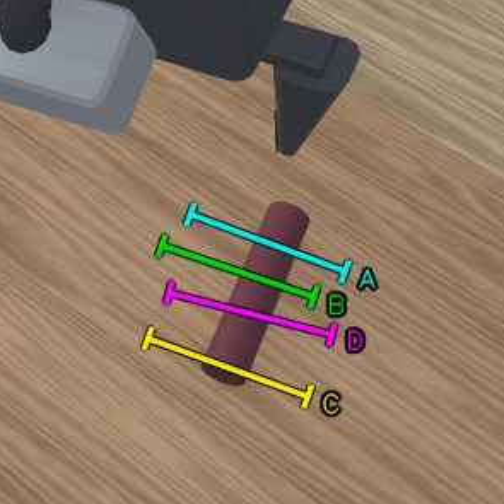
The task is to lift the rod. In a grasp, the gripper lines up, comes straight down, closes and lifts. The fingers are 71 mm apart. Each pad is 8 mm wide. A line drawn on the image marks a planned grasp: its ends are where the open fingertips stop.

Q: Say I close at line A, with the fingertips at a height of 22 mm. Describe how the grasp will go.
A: The fingers miss it, and close on air.
